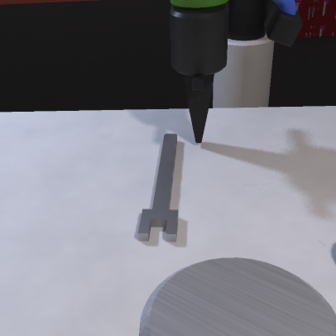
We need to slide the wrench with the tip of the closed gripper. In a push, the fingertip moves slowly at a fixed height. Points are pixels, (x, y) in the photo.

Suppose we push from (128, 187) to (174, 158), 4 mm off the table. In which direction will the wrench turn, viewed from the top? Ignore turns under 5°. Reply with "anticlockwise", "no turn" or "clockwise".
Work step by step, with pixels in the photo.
In the photo, it goes mostly right.
The center of mass is at (164, 184).
The push's line passes above the center of mass.
Pushing right, above the center of mass, turns it clockwise.
Answer: clockwise
